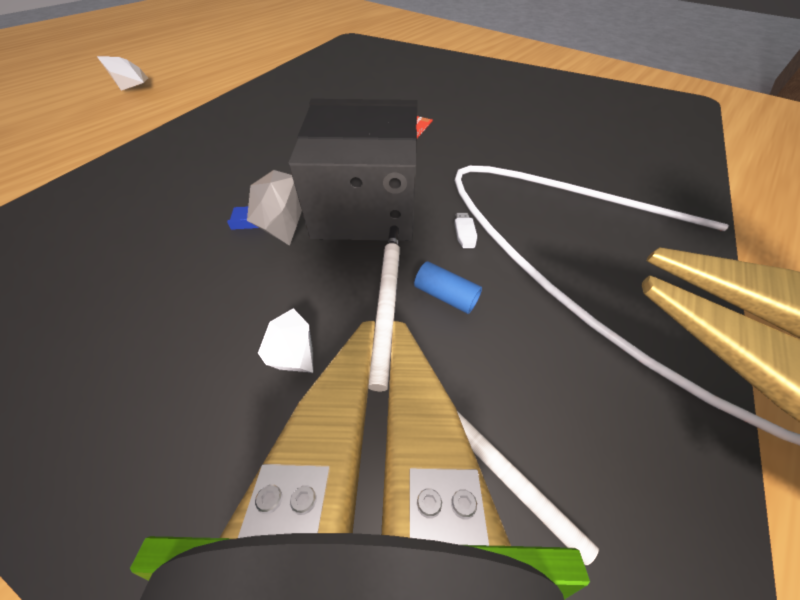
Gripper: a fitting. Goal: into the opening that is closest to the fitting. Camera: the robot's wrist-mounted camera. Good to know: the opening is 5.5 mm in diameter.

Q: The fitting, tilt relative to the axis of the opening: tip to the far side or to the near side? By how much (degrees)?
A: 2° to the near side
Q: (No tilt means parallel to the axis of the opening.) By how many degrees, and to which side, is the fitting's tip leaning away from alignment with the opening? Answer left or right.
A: 2 degrees, right
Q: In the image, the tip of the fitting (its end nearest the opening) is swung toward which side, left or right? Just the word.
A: right
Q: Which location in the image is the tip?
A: [394, 228]
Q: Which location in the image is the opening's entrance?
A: [395, 214]
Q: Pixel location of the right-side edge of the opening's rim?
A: [400, 214]
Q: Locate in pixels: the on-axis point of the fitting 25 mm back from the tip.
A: [390, 266]
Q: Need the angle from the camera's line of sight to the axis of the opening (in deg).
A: 39
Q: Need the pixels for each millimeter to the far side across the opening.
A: 1.5
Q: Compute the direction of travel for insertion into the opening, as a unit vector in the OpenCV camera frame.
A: [0.02, -0.80, 0.60]
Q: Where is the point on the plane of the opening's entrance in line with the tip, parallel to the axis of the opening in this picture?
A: [395, 214]
